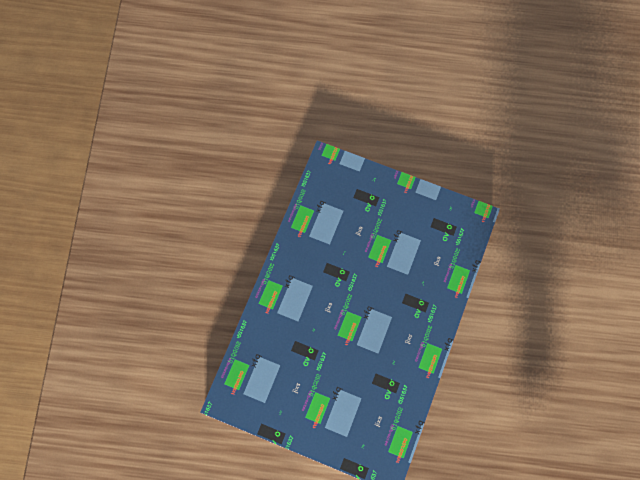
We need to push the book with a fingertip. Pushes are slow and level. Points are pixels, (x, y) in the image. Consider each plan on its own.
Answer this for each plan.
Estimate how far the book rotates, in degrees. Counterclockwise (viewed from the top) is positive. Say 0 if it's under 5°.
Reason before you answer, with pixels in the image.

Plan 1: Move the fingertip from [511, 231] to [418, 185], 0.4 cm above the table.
Center of mass: [354, 309]
Looking along the push, its line passes 11.1 cm right of the center of mass.
Pushing on the right turns it counterclockwise.
Answer: 25

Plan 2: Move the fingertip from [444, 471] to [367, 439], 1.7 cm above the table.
Center of mass: [354, 309]
Looking along the push, its line passes 8.2 cm left of the center of mass.
Pushing on the left turns it clockwise.
Answer: -14

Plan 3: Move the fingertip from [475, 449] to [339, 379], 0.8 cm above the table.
Center of mass: [354, 309]
Looking along the push, its line passes 5.0 cm left of the center of mass.
Pushing on the left turns it clockwise.
Answer: -25
